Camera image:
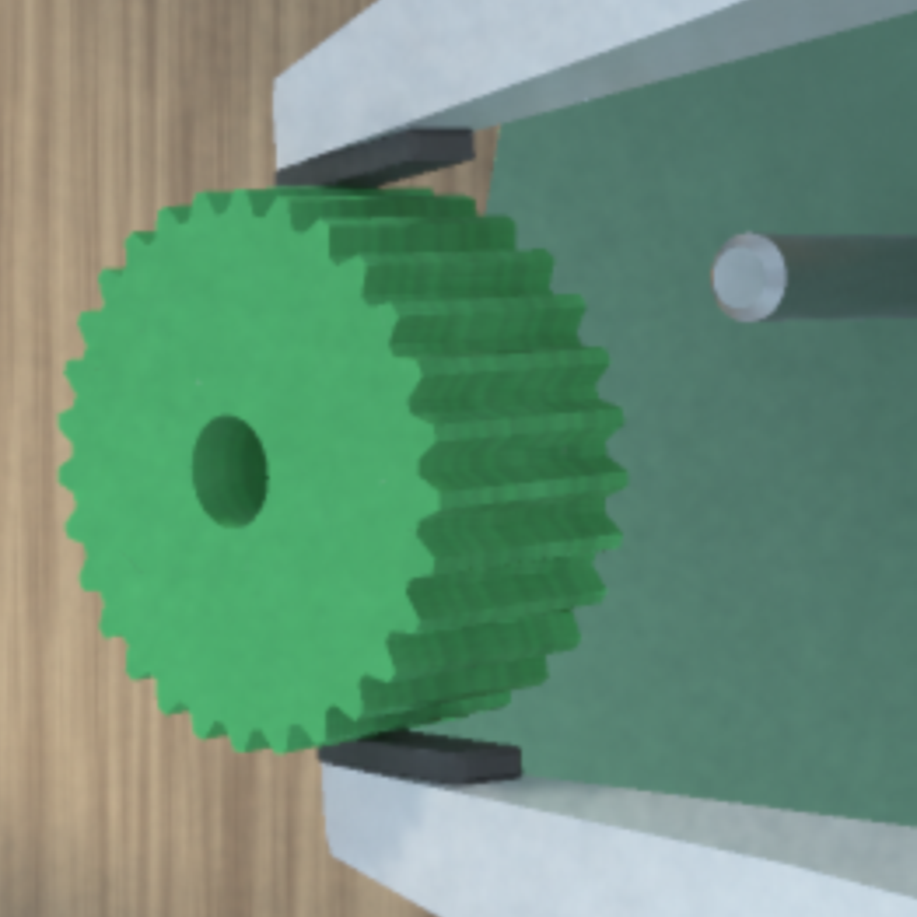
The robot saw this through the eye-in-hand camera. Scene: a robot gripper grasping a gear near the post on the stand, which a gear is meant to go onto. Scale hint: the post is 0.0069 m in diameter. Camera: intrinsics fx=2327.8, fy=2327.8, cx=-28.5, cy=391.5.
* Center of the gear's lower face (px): (413, 453)
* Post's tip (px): (739, 277)
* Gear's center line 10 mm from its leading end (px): (311, 463)
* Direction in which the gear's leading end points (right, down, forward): [0.81, -0.06, 0.58]
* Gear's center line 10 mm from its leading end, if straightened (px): (311, 460)
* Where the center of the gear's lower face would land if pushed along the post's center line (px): (680, 435)
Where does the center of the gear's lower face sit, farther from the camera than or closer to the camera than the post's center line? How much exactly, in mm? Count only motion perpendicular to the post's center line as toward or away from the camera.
6.0 mm farther
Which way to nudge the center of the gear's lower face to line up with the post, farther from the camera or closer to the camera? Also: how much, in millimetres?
6.0 mm closer
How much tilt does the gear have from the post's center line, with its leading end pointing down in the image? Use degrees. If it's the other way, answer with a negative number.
-1
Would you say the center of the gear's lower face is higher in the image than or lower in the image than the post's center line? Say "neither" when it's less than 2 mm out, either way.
Lower
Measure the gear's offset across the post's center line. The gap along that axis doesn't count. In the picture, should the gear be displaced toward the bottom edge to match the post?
No
